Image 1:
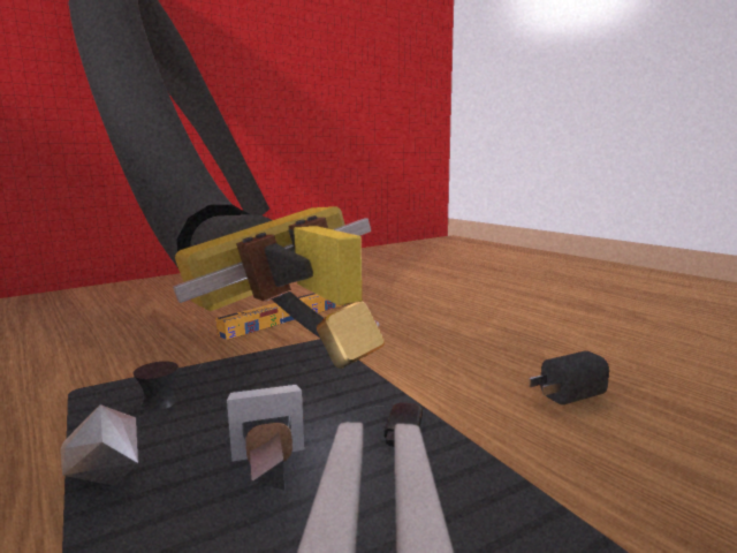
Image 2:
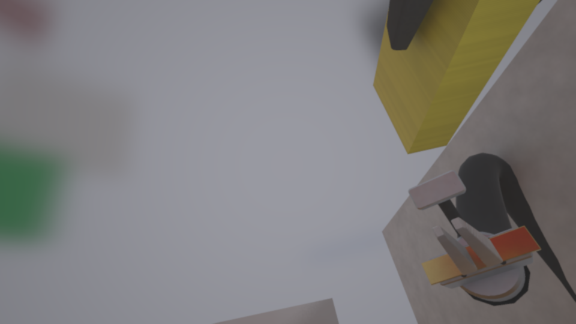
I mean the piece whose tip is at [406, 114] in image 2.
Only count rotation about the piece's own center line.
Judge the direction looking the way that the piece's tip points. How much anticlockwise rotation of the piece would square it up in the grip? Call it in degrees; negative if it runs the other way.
-12

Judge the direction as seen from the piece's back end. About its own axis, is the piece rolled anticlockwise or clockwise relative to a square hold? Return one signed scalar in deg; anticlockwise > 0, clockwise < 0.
12

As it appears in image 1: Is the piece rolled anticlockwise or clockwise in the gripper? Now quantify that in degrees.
12 degrees clockwise

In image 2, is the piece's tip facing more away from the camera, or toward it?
Away

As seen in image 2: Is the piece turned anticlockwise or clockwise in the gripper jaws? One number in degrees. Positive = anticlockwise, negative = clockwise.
12
